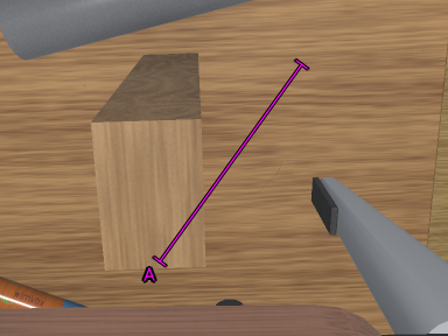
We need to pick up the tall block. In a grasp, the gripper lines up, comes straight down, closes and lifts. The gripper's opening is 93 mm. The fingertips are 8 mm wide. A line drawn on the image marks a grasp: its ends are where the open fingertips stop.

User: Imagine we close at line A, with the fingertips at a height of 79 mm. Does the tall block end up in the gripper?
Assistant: No
